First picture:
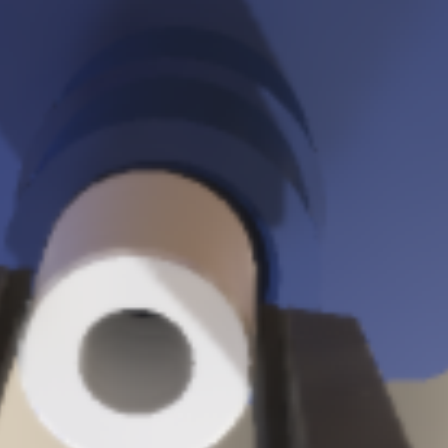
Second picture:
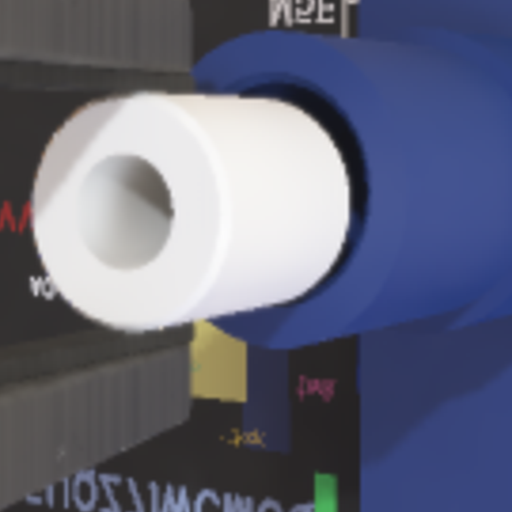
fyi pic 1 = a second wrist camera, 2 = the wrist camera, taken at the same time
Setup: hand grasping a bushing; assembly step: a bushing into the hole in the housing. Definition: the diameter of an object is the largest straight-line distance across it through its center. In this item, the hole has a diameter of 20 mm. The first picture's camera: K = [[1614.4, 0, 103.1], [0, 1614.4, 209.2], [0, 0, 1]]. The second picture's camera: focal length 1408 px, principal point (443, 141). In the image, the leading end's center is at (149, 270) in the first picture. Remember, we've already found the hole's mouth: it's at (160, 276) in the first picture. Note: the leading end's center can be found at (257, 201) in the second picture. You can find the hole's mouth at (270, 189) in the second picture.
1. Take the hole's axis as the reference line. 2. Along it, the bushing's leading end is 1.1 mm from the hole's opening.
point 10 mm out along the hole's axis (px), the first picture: (155, 307)
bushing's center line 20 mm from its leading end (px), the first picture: (136, 360)
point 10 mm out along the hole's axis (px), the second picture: (202, 194)
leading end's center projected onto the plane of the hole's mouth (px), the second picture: (264, 201)
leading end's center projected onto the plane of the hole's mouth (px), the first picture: (149, 267)
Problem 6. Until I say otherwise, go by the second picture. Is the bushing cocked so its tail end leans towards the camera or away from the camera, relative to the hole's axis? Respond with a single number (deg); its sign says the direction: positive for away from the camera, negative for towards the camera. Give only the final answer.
-6
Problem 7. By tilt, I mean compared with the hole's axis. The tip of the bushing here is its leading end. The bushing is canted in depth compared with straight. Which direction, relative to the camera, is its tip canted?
Away from the camera
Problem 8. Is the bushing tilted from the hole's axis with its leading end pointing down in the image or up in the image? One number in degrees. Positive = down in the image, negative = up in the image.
0
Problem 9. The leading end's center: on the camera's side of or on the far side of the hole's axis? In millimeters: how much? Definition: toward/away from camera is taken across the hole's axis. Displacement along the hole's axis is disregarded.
far side, 0.8 mm
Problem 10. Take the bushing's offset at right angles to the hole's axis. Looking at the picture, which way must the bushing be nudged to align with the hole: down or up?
Up
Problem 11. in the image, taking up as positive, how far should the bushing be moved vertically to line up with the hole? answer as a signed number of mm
+1.0 mm
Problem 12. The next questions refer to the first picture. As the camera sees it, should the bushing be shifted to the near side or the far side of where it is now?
the far side
